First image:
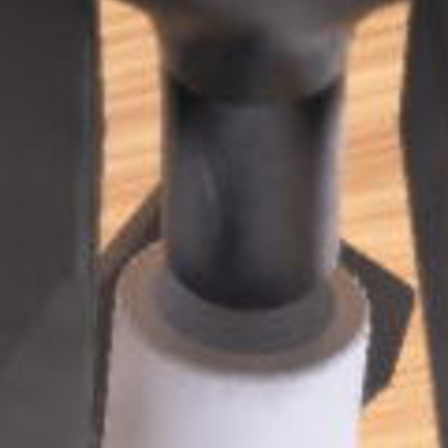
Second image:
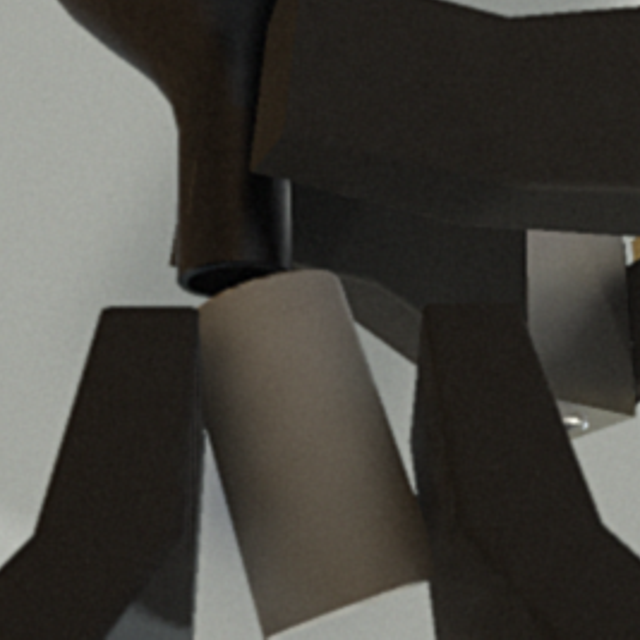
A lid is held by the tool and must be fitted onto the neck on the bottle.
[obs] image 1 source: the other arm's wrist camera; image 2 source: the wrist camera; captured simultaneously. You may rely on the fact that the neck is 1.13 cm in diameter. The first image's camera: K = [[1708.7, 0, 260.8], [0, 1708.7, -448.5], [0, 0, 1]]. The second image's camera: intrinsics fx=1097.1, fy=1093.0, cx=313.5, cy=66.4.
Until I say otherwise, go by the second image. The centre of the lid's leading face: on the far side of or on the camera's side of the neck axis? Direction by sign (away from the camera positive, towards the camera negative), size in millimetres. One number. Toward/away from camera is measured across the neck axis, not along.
0.3
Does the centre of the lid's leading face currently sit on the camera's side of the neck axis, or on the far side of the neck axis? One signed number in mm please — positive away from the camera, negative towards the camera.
0.3
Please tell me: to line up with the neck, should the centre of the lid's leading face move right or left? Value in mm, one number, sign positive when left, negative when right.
2.3
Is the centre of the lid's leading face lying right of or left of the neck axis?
right
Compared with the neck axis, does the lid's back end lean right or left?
right
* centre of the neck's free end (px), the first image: [250, 241]
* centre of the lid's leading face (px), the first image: [243, 295]
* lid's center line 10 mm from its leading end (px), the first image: [229, 437]
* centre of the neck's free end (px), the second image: [234, 282]
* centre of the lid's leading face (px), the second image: [259, 304]
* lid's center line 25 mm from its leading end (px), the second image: [344, 577]
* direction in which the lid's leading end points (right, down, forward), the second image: [-0.31, -0.83, 0.46]
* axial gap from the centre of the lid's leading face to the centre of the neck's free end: 2.2 mm
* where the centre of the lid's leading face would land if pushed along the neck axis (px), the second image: [258, 282]
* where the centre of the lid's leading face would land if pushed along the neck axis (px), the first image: [244, 269]
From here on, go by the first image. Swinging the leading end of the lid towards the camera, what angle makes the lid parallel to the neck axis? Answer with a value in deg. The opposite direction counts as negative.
15
